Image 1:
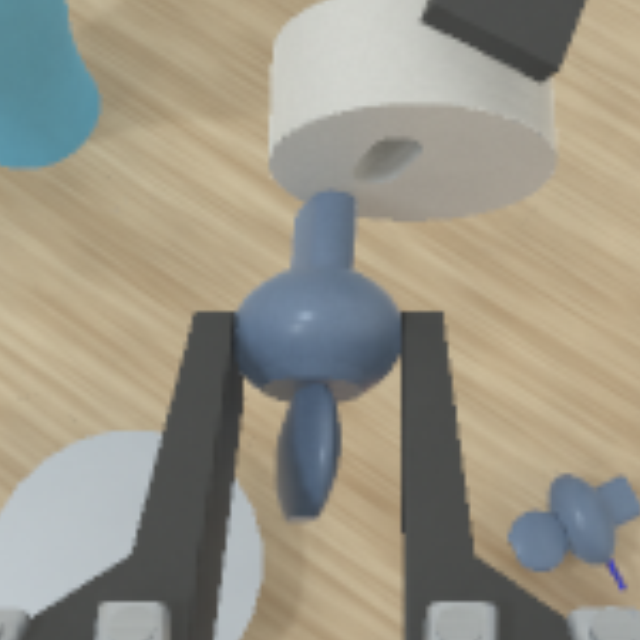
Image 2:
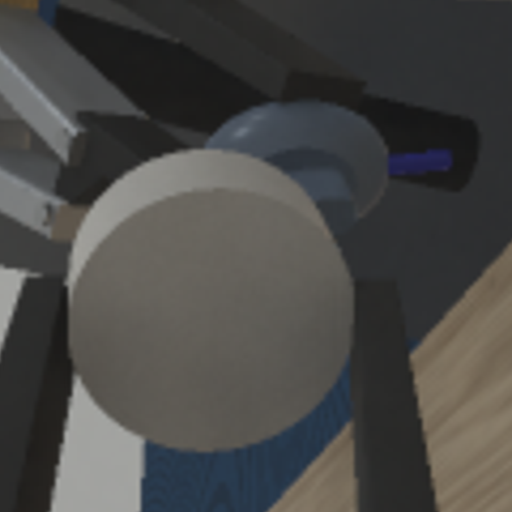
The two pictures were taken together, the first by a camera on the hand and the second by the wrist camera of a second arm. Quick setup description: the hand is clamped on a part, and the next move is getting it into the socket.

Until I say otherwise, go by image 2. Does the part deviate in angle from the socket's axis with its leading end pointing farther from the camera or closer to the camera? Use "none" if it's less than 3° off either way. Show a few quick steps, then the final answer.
Leading end at [309, 219]
30 mm back along its center line: [284, 145]
If it were straight, that would be at [278, 153]
The difference has a component of 5.8 px closer to the camera
At about 5.73 px/mm, that's 5.8 / 5.73 = 1.0 mm
Its back end leans asin(1.0 / 30) = 2° that way, so its leading end points farther from the camera
Answer: none
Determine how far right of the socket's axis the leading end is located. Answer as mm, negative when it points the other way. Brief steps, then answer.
Leading end at [309, 219], socket at [193, 249]
Gap along the axis ≈ 0.4 mm
Pushed straight in, it lands at [310, 220]
Its miss has a component of 119.7 px right
Scale that way ≈ 7.12 px/mm
Offset = 119.7 / 7.12 = 16.8 mm
Answer: 16.8
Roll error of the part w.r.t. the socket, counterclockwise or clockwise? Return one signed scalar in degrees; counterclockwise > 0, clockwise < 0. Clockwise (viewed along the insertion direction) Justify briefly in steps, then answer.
Across its leading end, its midline runs from [263, 224] to [356, 214]
Matched to the socket, that would run from [263, 223] to [356, 215]
So it's rolled about 1° clockwise
Answer: -1
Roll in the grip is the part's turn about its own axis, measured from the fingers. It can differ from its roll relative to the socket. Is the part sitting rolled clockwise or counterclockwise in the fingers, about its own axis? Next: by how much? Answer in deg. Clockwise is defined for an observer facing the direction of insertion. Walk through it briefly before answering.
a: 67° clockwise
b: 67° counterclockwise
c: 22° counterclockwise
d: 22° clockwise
Across its leading end, its midline runs from [263, 224] to [356, 214]
Square in the fingers, that would run from [265, 207] to [353, 230]
So it's rolled about 22° clockwise
Answer: d
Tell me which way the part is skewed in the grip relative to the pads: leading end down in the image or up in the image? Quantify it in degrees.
down, 3°
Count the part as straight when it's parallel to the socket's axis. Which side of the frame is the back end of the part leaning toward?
Right
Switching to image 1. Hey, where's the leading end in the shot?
[325, 207]
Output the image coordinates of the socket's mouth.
[386, 161]
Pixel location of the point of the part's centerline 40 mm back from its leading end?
[303, 499]
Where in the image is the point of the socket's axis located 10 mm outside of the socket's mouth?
[386, 234]
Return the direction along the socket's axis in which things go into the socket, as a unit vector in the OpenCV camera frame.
[0.00, -0.93, 0.37]
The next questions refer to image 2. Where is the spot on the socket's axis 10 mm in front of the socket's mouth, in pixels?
[188, 223]
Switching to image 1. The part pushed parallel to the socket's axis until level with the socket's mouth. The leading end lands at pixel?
[325, 204]
